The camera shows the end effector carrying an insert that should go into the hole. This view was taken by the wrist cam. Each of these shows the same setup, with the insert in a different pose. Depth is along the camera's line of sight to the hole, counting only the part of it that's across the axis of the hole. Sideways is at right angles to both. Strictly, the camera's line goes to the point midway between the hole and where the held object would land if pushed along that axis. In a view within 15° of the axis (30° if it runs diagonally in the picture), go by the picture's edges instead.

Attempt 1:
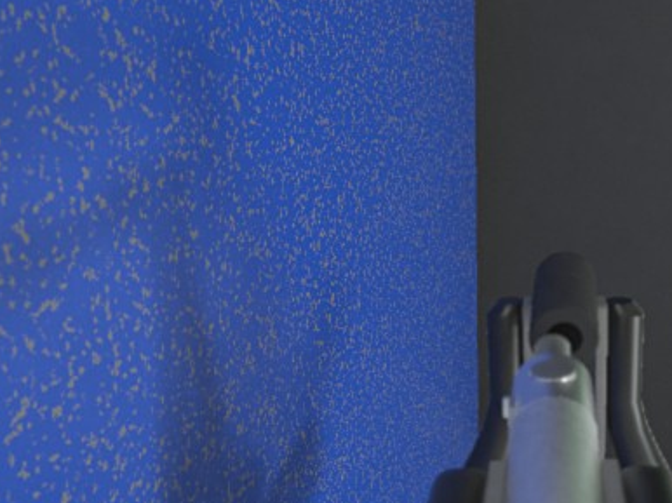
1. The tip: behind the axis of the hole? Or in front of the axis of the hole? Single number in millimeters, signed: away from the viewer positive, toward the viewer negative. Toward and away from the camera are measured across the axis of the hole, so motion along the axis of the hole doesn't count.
0.6

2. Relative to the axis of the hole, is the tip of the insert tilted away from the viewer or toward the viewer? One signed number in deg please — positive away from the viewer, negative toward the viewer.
1

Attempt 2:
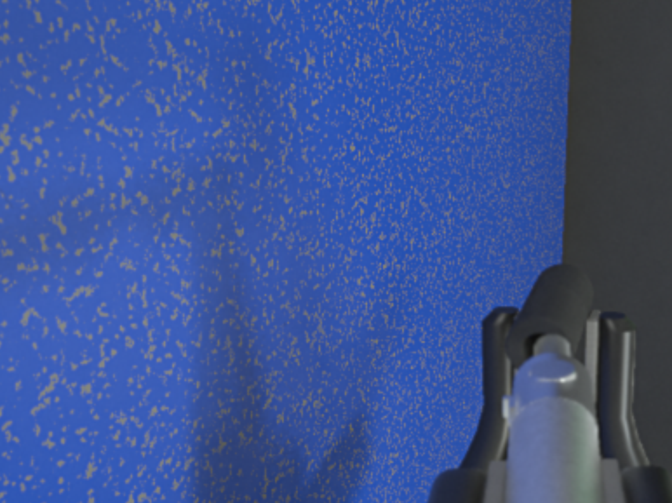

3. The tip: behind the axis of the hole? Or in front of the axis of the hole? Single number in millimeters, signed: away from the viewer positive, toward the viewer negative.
-2.3

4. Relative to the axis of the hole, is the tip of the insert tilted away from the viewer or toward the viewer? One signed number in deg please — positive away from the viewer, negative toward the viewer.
3
